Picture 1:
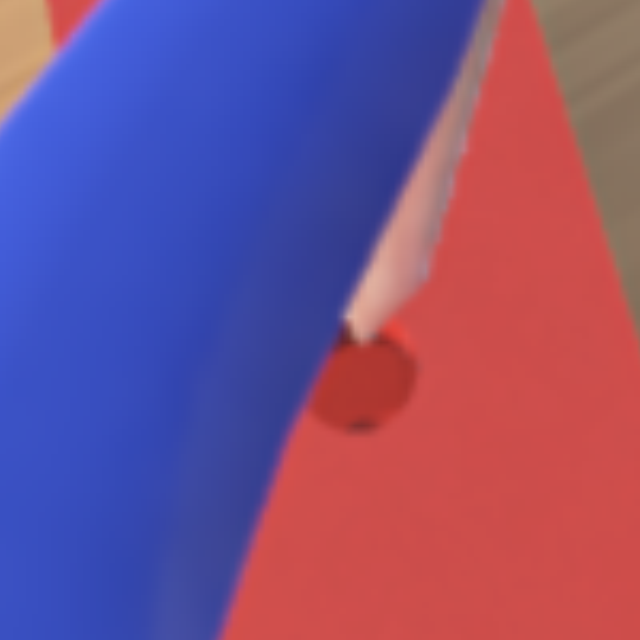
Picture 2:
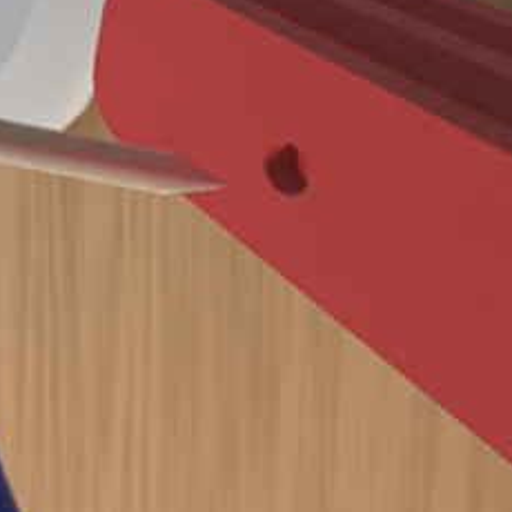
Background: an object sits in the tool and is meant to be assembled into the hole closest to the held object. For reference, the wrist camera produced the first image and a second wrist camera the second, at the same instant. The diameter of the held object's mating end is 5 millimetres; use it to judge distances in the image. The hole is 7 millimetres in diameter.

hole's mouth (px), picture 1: (357, 369)
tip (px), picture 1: (362, 335)
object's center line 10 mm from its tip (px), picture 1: (389, 229)
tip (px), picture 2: (223, 184)
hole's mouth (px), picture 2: (285, 168)
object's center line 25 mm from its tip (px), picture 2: (35, 147)
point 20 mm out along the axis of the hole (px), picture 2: (137, 184)
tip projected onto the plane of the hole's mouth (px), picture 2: (305, 174)
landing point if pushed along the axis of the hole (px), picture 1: (383, 414)
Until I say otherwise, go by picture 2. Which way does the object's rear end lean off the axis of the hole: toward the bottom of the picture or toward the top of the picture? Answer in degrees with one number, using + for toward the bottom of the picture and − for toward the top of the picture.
-15
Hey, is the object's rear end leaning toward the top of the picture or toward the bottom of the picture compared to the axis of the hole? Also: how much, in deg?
up, 15 deg
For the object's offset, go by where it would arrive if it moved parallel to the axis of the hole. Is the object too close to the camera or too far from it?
Too close
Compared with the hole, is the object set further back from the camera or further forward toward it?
Further forward
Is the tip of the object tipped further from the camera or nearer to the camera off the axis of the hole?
further
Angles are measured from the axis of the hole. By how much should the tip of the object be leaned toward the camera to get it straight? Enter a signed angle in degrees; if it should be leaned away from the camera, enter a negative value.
6°
